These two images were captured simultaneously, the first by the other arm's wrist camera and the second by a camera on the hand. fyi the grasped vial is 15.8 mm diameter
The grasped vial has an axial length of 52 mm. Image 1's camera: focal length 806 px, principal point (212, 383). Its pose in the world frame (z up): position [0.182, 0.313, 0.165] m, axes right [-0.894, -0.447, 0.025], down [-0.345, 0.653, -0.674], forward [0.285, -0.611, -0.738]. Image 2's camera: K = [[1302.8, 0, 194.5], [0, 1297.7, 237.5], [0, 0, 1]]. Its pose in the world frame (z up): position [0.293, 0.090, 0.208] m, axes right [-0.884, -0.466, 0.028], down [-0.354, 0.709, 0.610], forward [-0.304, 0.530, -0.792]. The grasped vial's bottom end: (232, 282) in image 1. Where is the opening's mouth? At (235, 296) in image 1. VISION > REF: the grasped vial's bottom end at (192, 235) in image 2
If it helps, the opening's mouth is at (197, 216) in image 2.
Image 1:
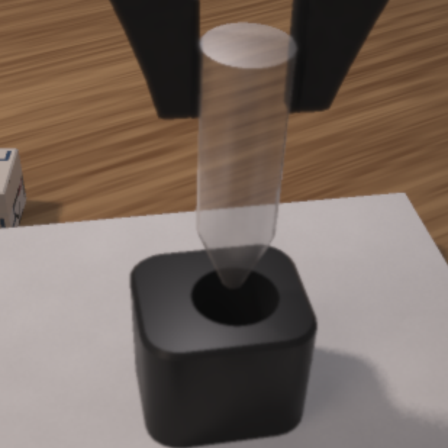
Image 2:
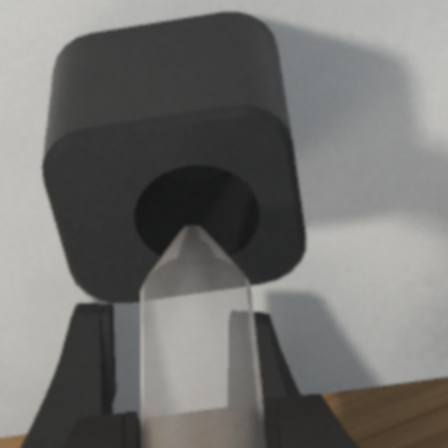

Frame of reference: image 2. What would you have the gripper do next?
It's lined up and straight, so push it straight in.
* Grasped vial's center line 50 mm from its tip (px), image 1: (247, 53)
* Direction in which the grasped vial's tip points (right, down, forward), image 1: [-0.03, 0.66, 0.75]
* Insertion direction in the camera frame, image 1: [-0.03, 0.67, 0.74]
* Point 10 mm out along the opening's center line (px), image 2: (199, 257)
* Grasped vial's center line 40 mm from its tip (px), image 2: (203, 432)
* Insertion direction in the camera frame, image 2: [-0.03, -0.61, 0.79]
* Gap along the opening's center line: 4 mm
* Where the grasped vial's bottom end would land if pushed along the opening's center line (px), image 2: (192, 218)
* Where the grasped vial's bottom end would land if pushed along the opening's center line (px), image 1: (231, 297)
